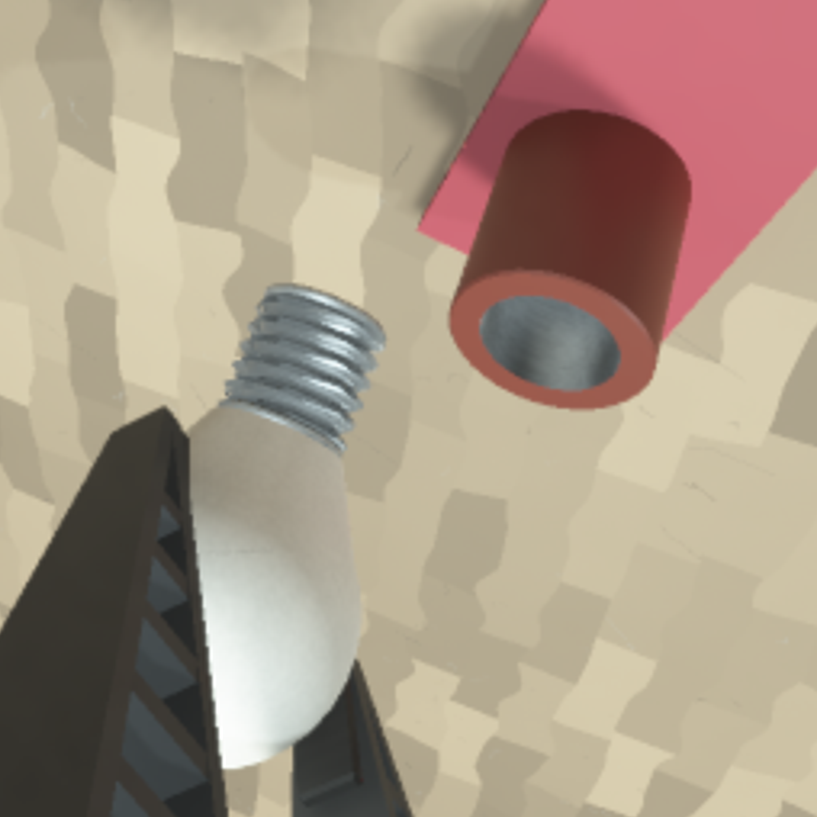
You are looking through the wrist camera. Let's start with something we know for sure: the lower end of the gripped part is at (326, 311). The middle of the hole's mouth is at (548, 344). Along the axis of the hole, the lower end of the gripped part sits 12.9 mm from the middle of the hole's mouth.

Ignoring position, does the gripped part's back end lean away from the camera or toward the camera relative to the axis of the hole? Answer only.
away
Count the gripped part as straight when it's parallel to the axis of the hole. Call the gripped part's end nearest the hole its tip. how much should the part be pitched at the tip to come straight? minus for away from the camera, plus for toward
-20°
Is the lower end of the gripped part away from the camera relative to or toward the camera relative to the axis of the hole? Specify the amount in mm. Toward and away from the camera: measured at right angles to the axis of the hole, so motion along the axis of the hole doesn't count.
6.4 mm toward
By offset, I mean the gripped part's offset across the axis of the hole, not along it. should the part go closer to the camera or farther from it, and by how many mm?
farther from the camera, 6.4 mm
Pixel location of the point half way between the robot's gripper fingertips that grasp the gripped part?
(240, 551)
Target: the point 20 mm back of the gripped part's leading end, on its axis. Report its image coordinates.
(267, 460)
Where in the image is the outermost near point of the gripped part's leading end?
(328, 292)
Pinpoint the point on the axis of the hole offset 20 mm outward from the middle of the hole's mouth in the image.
(513, 468)
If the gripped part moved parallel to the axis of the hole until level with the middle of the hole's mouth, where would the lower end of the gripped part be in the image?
(357, 239)
